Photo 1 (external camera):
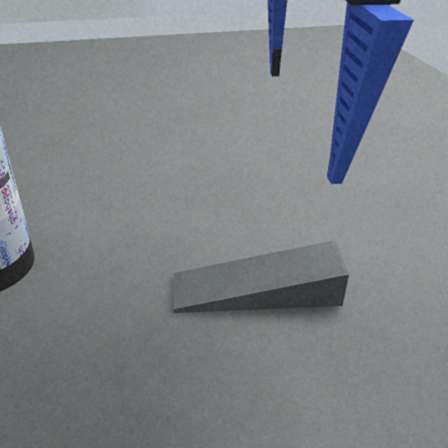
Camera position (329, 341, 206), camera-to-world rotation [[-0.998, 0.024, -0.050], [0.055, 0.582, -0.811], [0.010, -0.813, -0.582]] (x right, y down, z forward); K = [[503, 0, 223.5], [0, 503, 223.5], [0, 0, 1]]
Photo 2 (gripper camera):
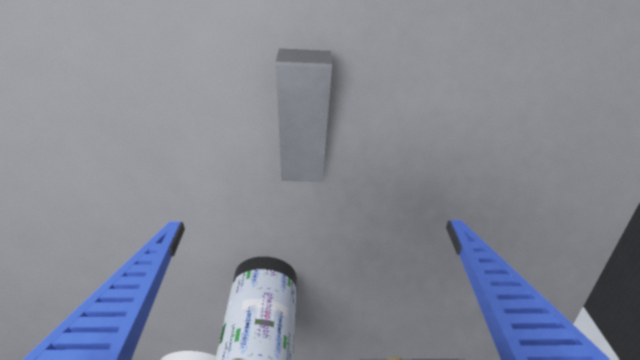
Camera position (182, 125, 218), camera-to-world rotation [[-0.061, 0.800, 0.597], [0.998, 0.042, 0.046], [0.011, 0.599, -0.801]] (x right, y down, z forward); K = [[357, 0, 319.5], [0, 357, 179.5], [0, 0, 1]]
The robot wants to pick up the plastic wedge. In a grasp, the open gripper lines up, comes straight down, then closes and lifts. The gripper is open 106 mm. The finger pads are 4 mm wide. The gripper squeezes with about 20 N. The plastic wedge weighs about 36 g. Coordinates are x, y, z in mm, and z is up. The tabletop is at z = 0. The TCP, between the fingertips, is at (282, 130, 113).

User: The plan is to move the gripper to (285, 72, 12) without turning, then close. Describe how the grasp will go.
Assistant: A finger hits the plastic wedge on the way in.
